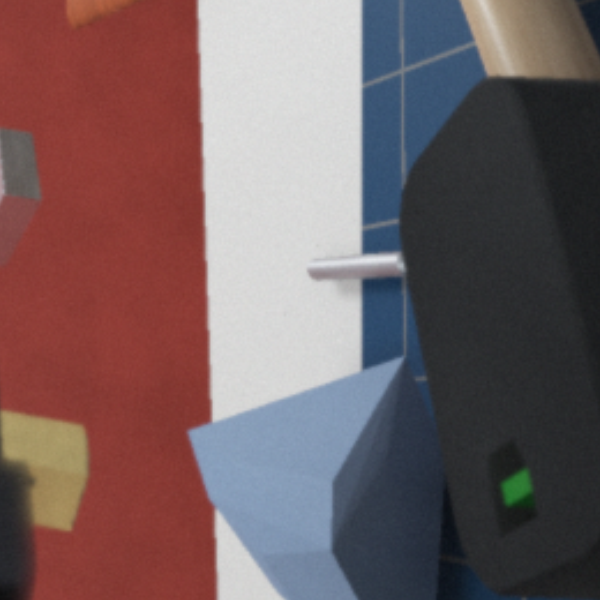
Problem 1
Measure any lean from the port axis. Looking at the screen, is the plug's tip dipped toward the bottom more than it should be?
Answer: Yes
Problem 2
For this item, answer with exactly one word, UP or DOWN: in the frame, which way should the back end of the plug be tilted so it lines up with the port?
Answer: DOWN
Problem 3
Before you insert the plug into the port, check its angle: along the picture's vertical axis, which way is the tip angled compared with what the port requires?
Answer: Down
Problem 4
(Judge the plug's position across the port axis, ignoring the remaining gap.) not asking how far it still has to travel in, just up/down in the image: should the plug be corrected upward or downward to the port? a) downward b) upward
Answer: b
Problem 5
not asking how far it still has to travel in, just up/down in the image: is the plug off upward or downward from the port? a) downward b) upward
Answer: a
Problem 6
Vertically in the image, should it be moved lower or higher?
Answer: Higher
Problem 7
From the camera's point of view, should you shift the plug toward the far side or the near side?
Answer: The far side
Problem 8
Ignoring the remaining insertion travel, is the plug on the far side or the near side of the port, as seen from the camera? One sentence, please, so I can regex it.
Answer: It is on the near side.
